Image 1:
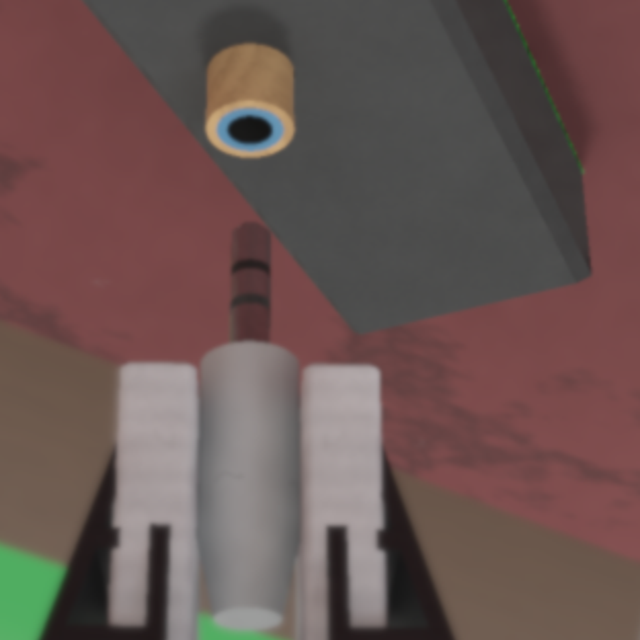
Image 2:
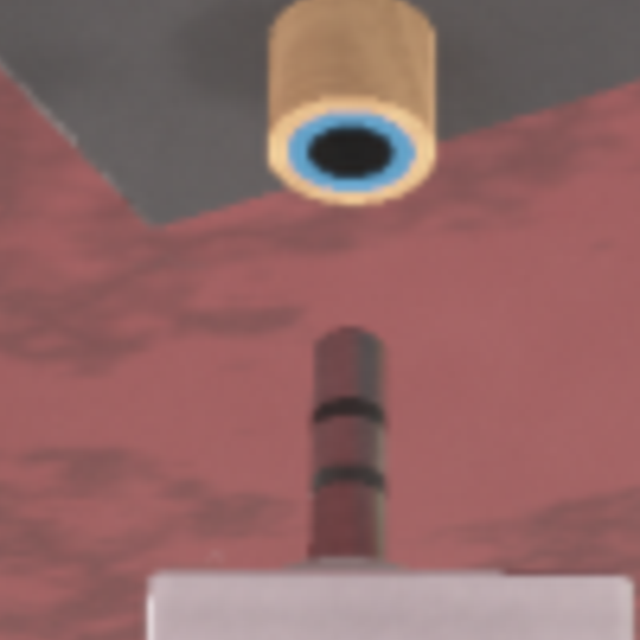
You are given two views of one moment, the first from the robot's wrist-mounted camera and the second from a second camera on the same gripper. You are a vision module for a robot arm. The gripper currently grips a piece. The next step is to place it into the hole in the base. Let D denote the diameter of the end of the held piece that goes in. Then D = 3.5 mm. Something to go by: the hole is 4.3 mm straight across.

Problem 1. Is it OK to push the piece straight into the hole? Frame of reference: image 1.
Yes. It's lined up and straight, so slide it straight in.
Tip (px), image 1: (250, 230)
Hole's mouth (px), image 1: (250, 129)
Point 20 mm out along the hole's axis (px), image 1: (248, 316)
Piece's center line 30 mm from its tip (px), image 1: (248, 539)
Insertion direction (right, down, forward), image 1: [0.00, -0.92, 0.39]
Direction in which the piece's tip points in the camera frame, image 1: [0.00, -0.92, 0.39]
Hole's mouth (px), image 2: (351, 152)
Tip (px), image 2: (350, 341)
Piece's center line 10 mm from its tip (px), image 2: (347, 527)
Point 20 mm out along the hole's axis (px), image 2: (345, 510)
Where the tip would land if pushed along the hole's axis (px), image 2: (353, 150)
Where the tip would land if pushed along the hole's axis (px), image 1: (251, 130)
